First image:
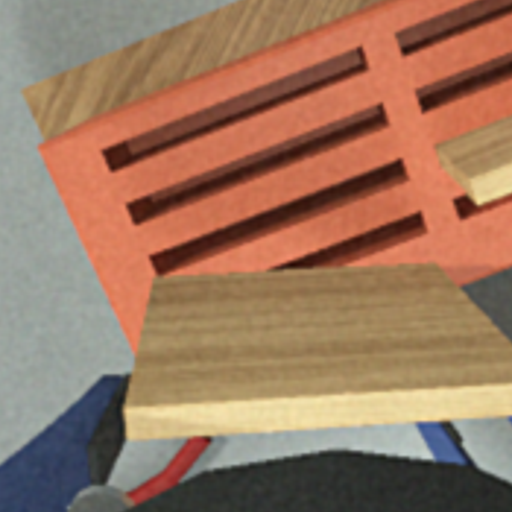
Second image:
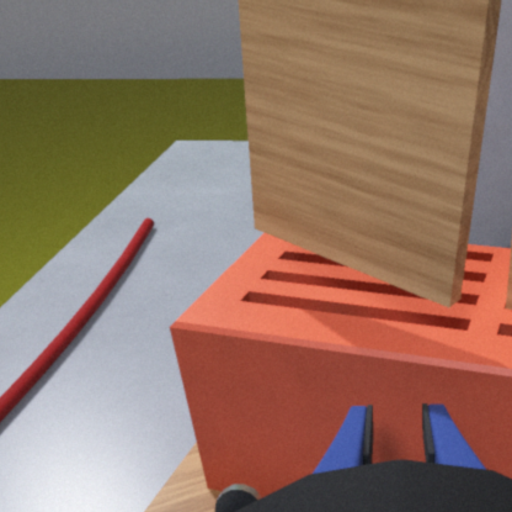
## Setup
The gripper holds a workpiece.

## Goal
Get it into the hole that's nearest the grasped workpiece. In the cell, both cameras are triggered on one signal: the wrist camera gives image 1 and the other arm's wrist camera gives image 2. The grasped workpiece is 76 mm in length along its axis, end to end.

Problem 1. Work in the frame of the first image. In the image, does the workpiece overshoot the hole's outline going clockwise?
Yes.
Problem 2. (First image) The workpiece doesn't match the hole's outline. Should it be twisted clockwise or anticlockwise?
anticlockwise
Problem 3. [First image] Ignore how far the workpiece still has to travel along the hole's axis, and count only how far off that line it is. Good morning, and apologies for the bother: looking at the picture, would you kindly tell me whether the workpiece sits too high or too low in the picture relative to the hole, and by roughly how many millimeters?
Too high, by 1 mm
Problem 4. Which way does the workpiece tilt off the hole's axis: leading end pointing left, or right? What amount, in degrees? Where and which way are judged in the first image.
Left, 4.6°
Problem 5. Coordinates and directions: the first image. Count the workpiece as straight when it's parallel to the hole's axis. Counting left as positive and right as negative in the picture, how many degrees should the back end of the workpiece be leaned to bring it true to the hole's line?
4.6°
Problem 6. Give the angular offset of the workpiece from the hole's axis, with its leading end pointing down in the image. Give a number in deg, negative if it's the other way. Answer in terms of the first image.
0.6
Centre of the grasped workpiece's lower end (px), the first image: x=296, y=280
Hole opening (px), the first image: x=298, y=270
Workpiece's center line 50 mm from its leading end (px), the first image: x=320, y=354
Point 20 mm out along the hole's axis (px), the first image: x=299, y=293
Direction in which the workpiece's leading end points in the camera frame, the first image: [-0.10, -0.28, 0.95]
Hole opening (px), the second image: x=352, y=309
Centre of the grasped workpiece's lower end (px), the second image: x=350, y=262
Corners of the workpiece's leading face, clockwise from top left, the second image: x=254, y=229, x=267, y=222, x=460, y=299, x=449, y=308
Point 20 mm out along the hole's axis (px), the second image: x=348, y=238
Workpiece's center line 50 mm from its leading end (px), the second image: x=355, y=45
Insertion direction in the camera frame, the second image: [0.02, 0.81, 0.58]
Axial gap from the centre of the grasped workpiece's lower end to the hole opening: 13 mm
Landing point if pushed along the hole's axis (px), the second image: x=353, y=307
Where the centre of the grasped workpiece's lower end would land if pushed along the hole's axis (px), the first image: x=296, y=265
